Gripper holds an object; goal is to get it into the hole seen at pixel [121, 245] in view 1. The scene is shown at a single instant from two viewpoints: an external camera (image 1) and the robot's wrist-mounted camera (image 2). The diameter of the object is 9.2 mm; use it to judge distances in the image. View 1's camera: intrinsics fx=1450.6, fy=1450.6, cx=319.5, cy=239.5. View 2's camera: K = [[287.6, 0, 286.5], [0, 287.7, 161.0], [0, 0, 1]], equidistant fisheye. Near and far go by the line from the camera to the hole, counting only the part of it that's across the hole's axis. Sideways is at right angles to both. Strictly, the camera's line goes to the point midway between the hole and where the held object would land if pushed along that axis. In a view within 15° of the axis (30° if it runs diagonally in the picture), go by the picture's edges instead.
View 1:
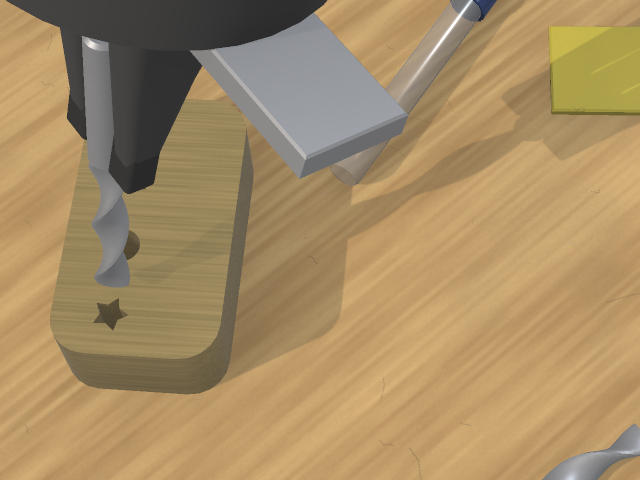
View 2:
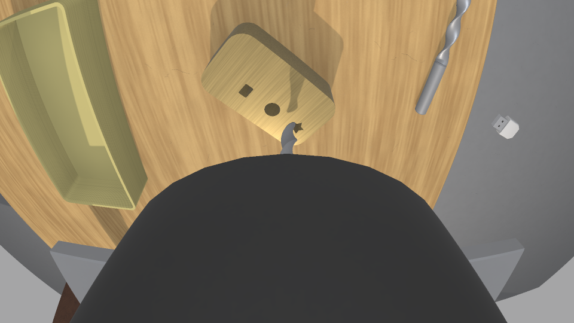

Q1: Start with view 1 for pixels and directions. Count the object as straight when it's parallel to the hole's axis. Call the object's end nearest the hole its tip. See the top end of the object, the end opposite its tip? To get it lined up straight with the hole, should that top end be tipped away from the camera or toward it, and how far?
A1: Toward the camera, 4 degrees.
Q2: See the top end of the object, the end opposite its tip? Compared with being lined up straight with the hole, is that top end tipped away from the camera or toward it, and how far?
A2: Away from the camera, 4 degrees.
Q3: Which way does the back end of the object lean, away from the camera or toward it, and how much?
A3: Away from the camera, 4 degrees.
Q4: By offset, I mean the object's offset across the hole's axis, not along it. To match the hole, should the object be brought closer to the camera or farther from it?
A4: Farther
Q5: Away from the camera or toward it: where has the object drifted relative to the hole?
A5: Toward it
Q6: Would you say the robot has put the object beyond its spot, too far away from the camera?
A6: No
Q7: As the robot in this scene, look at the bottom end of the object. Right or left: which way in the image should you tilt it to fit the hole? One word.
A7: right
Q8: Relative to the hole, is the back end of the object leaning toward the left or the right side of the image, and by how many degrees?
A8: Toward the right side, 11 degrees
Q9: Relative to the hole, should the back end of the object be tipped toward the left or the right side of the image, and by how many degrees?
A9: Toward the left side, 11 degrees
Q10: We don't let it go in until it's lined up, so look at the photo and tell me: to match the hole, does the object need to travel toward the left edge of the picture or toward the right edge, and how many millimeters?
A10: Toward the right edge, 5.7 mm
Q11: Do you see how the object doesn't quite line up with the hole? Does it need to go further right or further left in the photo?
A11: It needs to go further right.
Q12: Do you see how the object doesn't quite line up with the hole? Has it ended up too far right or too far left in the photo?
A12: It's ended up too far left.
